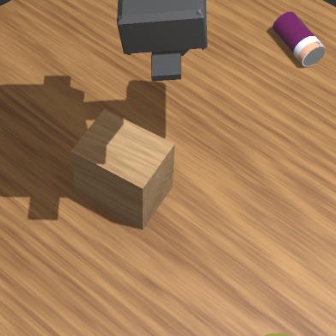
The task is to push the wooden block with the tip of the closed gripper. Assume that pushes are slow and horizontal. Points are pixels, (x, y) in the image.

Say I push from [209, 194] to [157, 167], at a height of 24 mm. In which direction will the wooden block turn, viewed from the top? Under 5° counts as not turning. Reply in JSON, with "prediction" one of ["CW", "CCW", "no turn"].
{"prediction": "CCW"}
